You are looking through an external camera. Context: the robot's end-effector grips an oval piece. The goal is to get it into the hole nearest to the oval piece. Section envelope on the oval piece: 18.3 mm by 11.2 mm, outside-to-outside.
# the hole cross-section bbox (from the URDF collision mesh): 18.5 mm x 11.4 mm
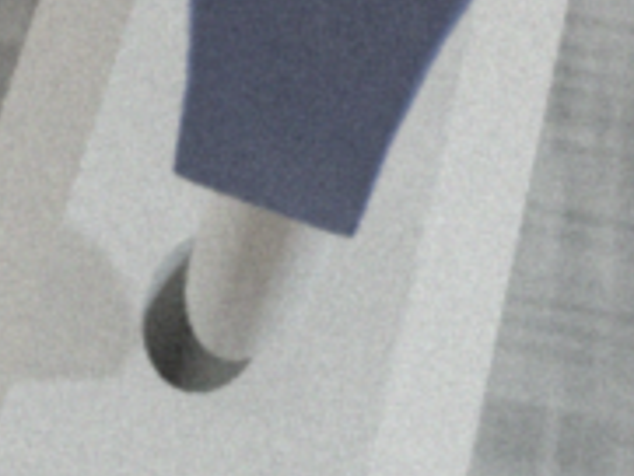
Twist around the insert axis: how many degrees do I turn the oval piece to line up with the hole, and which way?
5°, counterclockwise
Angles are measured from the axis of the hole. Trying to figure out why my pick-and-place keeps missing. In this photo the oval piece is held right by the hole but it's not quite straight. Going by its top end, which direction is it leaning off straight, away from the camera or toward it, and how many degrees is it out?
Toward the camera, 19°
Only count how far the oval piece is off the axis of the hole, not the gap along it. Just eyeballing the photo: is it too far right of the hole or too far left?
It's too far right.
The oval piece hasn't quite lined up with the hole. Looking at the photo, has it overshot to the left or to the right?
It has overshot to the right.
